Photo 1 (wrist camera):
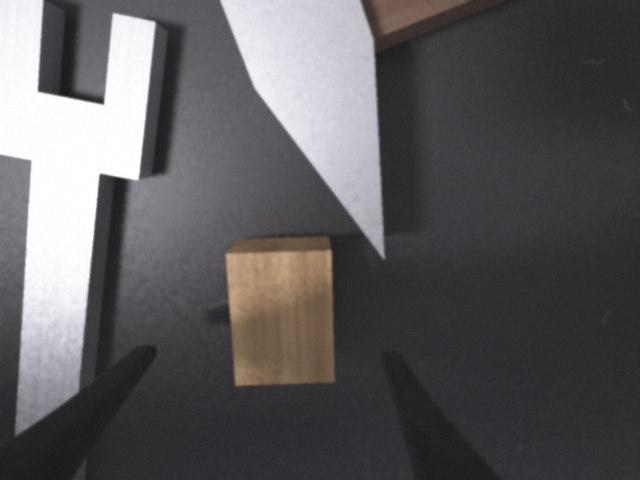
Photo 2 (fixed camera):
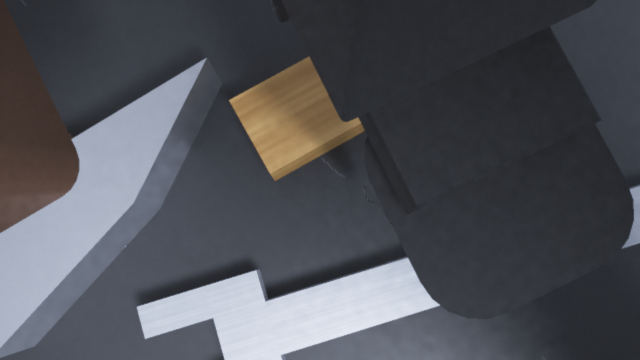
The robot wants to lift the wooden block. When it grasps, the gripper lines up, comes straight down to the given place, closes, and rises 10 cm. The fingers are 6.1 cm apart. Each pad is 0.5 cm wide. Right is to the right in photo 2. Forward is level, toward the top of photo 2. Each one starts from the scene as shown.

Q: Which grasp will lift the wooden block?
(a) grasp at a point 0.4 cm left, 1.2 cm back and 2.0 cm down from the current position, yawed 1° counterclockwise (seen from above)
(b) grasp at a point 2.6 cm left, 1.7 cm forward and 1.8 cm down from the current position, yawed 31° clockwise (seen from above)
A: (a)
